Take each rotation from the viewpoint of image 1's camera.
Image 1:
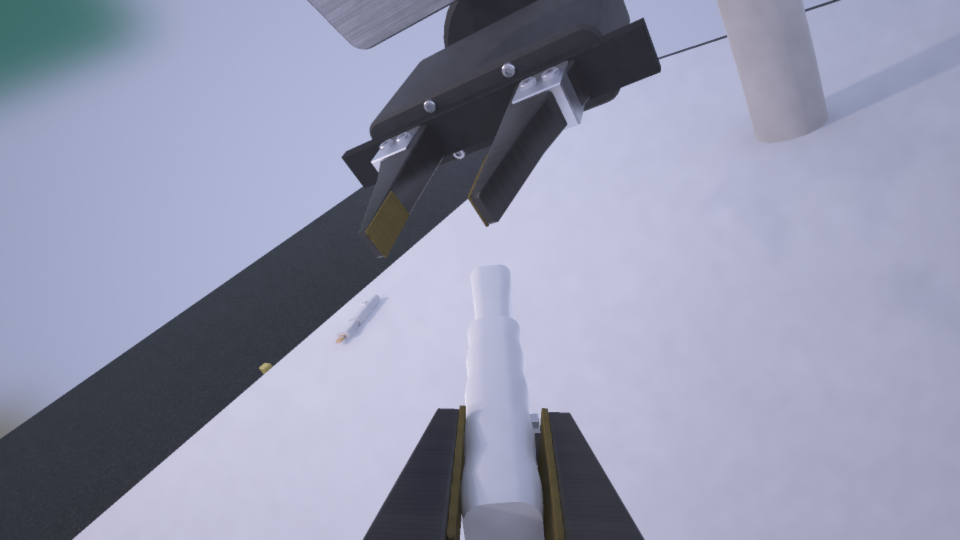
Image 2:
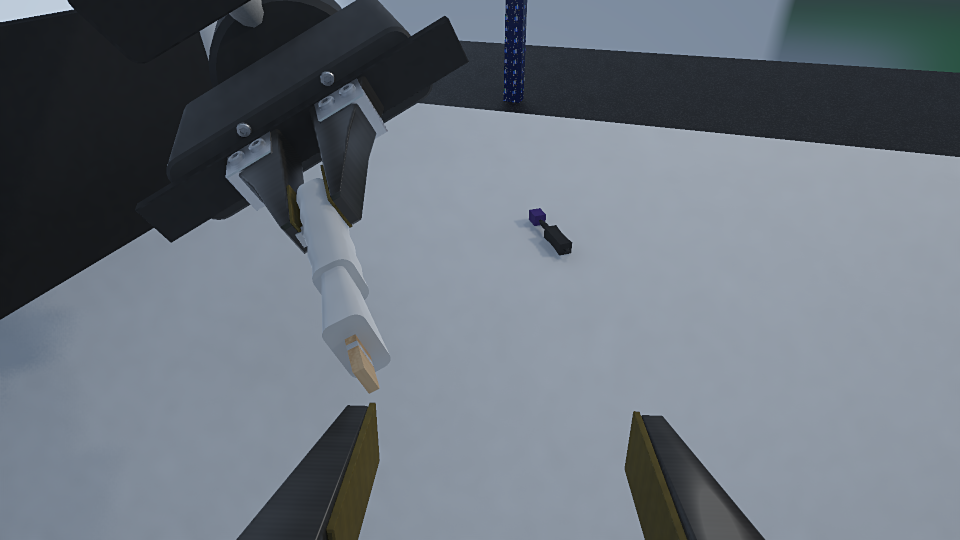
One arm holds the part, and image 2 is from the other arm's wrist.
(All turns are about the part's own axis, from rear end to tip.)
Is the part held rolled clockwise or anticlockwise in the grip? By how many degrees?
Anticlockwise, 7°
